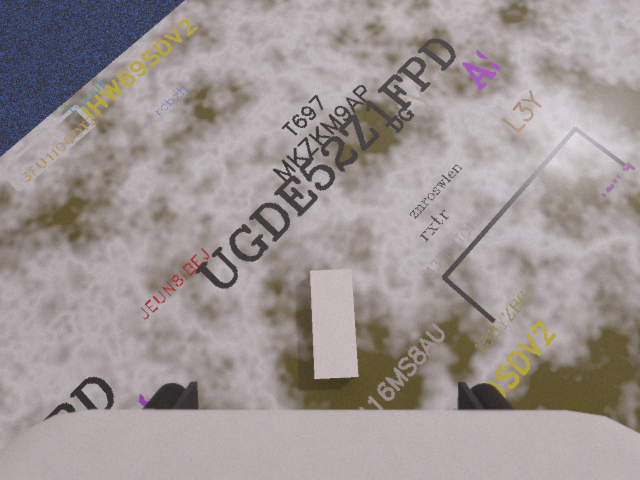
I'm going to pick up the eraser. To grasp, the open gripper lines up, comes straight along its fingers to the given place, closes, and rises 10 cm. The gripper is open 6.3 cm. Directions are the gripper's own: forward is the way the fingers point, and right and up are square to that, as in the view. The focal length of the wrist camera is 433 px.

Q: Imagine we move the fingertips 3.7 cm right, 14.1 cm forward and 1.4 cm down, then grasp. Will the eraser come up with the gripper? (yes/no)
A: no

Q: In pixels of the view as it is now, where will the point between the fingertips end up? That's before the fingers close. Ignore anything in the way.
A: (391, 309)
